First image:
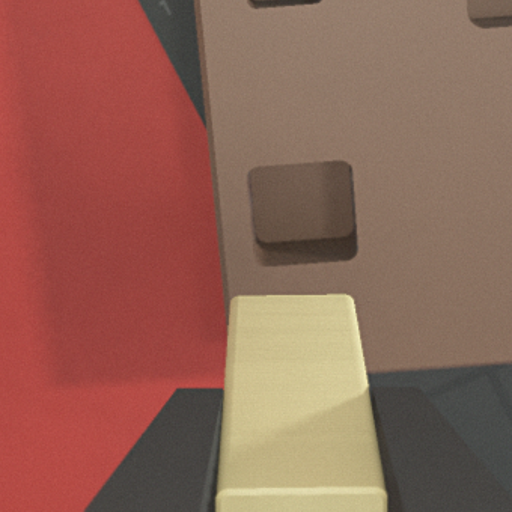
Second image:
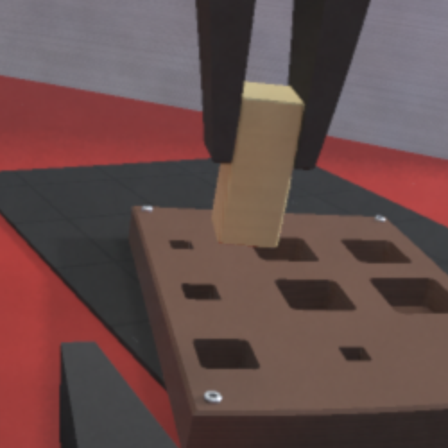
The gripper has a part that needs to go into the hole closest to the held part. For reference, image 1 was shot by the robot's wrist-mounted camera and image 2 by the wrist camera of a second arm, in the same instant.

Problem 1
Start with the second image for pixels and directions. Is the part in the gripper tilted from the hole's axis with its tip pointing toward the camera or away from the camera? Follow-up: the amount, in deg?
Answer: away, 4°

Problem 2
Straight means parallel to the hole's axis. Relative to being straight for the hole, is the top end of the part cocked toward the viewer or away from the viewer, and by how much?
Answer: Toward the viewer, 4°

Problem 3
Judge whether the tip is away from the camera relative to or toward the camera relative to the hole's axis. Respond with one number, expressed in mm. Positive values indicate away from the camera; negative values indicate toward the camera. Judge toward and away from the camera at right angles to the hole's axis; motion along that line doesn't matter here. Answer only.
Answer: -5

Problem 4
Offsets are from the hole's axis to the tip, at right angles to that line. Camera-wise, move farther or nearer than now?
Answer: Farther

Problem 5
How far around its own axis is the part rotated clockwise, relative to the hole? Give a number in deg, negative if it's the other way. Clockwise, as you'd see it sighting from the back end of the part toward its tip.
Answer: 4

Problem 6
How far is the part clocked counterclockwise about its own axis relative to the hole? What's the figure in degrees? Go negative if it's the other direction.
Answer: -4

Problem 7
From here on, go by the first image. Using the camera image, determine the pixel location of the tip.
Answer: x=292, y=348

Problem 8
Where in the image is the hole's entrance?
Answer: x=302, y=214

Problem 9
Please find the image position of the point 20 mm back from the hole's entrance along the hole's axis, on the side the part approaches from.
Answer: x=305, y=260

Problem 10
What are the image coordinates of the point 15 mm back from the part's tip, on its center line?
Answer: x=295, y=421

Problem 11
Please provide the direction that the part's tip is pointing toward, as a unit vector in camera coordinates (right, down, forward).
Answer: [0.00, -0.29, 0.96]

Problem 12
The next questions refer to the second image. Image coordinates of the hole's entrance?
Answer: x=225, y=353

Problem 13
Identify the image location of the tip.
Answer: x=243, y=232

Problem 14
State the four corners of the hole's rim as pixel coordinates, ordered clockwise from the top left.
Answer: x=191, y=338, x=247, y=339, x=261, y=369, x=201, y=368

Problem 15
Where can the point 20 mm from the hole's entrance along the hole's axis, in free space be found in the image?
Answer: x=237, y=286

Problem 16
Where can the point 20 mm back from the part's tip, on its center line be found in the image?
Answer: x=257, y=156

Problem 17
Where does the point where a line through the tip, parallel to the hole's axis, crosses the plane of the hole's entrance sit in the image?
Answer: x=220, y=362

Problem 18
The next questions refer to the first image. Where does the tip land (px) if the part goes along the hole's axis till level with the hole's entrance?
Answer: x=290, y=243

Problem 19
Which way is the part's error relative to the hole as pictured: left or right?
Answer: Left

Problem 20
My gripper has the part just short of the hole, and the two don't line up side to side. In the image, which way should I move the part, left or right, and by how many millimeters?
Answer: Right, 2 mm

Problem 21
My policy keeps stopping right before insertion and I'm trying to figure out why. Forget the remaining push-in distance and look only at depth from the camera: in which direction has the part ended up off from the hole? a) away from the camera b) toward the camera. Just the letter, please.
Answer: a

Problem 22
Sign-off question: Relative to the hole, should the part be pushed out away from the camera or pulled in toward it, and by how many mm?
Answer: In toward the camera, 5 mm
